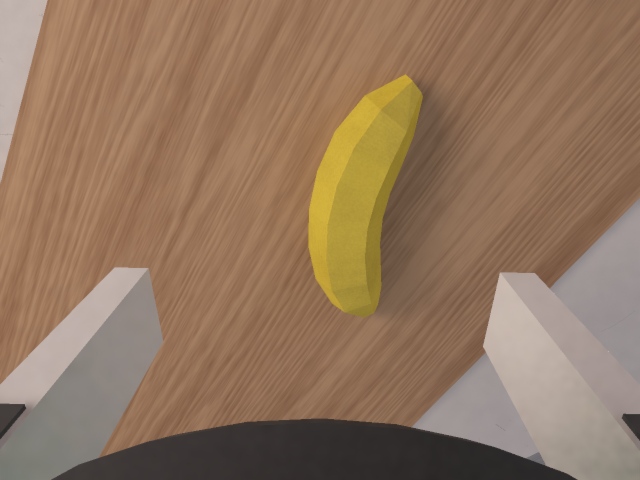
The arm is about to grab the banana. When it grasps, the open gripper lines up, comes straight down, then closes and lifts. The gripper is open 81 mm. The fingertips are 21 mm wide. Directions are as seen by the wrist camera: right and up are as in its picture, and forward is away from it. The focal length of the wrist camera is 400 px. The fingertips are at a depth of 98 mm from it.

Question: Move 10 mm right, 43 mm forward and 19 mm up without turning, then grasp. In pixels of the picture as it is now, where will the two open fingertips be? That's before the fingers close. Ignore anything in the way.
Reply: [237, 230] and [467, 233]

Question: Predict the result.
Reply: The fingers miss it, and close on air.
